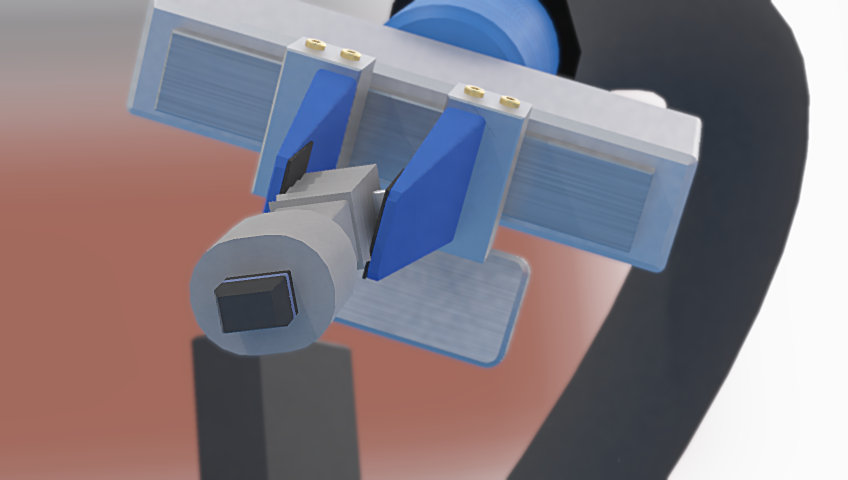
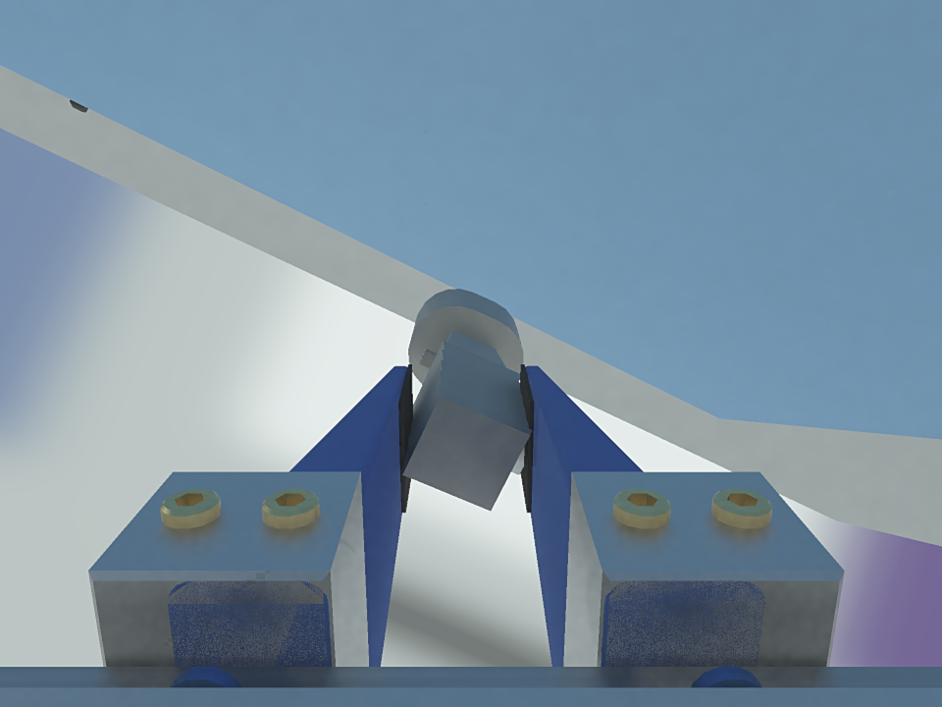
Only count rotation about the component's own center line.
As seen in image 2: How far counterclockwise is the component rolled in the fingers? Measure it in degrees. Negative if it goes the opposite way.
-24
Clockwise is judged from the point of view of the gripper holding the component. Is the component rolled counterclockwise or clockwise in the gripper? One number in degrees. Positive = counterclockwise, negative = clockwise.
-24
